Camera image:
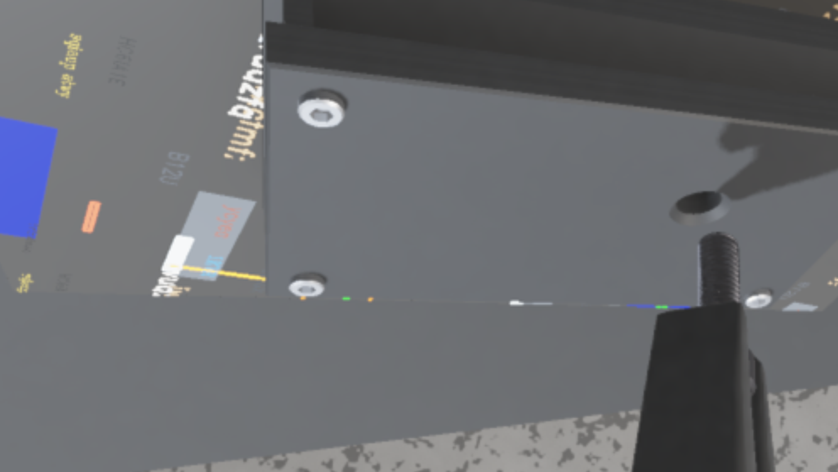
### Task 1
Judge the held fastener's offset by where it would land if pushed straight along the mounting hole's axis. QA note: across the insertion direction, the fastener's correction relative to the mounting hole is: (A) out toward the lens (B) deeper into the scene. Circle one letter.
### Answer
B
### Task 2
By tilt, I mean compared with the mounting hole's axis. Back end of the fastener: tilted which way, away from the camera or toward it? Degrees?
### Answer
Toward the camera, 15°
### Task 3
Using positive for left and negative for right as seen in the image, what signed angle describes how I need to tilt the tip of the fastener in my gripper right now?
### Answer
8°
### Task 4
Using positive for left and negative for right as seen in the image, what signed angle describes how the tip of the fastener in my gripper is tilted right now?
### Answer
-8°
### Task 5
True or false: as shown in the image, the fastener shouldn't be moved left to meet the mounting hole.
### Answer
False
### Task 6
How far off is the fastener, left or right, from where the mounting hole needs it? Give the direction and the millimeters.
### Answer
2 mm right
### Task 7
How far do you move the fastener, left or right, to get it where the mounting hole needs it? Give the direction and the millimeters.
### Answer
2 mm left
